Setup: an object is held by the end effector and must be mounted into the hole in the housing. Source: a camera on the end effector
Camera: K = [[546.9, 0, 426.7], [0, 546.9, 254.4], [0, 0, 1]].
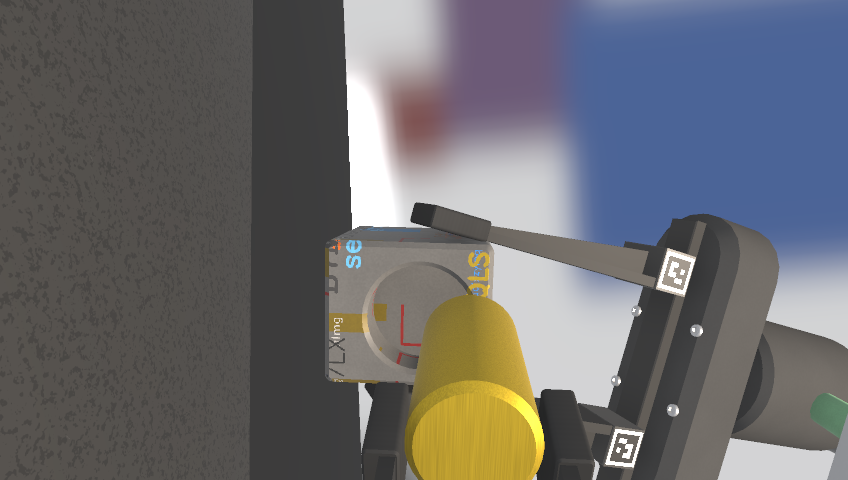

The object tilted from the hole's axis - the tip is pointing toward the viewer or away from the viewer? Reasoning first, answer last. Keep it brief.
Tip at (469, 337)
50 mm back along its center line: (472, 414)
If it were straight, that would be at (476, 395)
The difference has a component of 19.2 px away from the viewer
At about 3.91 px/mm, that's 19.2 / 3.91 = 4.9 mm
Its tail end leans asin(4.9 / 50) = 6° that way, so its tip points toward the viewer
Final answer: Toward

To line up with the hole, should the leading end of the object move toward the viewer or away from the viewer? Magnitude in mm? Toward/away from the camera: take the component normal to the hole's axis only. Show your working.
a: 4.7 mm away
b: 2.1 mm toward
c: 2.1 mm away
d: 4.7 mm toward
Tip at (469, 337), hole at (420, 319)
Gap along the axis ≈ 2.2 mm
Pushed straight in, it lands at (469, 335)
Its miss has a component of 13.4 px away from the viewer
Scale that way ≈ 2.88 px/mm
Offset = 13.4 / 2.88 = 4.7 mm
Final answer: d

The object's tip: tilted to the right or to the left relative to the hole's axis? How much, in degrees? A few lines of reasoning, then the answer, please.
Tip at (469, 337)
50 mm back along its center line: (472, 414)
If it were straight, that would be at (476, 395)
The difference has a component of 2.7 px to the left
At about 4.12 px/mm, that's 2.7 / 4.12 = 0.7 mm
Its tail end leans asin(0.7 / 50) = 1° that way, so its tip points to the right
Final answer: Right, 1°

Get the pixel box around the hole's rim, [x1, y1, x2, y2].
[366, 266, 473, 370]

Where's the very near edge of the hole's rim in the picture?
(422, 266)

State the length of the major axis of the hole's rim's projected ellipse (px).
108 px

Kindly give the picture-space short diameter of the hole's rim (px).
104 px

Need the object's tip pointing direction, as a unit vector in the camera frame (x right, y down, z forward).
[0.06, -0.23, 0.97]

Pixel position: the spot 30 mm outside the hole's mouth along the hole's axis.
(413, 345)

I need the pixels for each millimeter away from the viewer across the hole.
2.9

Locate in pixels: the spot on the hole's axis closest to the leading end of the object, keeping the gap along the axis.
(419, 320)
